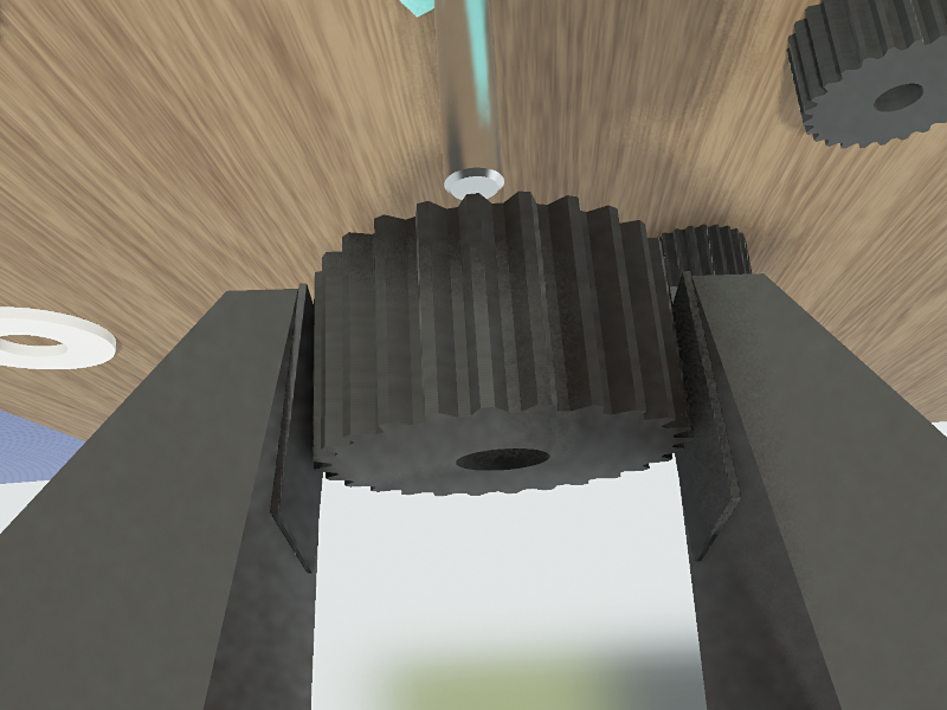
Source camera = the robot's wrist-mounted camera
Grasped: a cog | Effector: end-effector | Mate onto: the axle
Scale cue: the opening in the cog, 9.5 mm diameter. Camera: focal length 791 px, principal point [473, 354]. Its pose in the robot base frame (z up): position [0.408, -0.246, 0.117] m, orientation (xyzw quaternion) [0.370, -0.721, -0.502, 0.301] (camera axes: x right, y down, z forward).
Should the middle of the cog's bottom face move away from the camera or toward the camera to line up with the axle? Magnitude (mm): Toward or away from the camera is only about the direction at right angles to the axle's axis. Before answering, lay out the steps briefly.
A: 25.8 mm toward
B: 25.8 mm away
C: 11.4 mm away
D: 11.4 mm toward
Leading end at [489, 285], axle at [474, 189]
Gap along the axis ≈ 18.5 mm
Pushed straight on, it lands at [478, 138]
Its miss has a component of 50.1 px toward the camera
Scale that way ≈ 4.41 px/mm
Offset = 50.1 / 4.41 = 11.4 mm
Answer: C

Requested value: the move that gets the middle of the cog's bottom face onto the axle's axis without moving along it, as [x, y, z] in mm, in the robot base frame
[-9.3, 6.6, 0.0]

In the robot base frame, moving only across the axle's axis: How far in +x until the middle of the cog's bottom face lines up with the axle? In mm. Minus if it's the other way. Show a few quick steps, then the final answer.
Move right ≈ -1.0 mm, along [-0.51, -0.86, 0.00]
Move away from the camera ≈ 11.4 mm, along [-0.86, 0.51, 0.00]
x: -1.0 × -0.51 + 11.4 × -0.86 = -9.3 mm
Answer: -9.3

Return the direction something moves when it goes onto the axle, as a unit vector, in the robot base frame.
[0.00, 0.00, -1.00]

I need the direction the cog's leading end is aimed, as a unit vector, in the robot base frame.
[-0.03, 0.02, -1.00]

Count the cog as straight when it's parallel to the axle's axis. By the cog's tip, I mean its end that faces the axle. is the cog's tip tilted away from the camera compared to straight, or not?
yes

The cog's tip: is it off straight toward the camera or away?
Away, by 2°.

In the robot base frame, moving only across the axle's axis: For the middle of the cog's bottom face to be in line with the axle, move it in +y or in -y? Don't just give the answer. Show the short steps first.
Move right ≈ -1.0 mm, along [-0.51, -0.86, 0.00]
Move away from the camera ≈ 11.4 mm, along [-0.86, 0.51, 0.00]
y: -1.0 × -0.86 + 11.4 × 0.51 = 6.7 mm
Answer: +y

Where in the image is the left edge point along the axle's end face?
[450, 190]

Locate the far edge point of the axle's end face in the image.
[475, 201]

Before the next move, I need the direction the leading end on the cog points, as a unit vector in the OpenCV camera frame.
[-0.06, -0.93, 0.35]
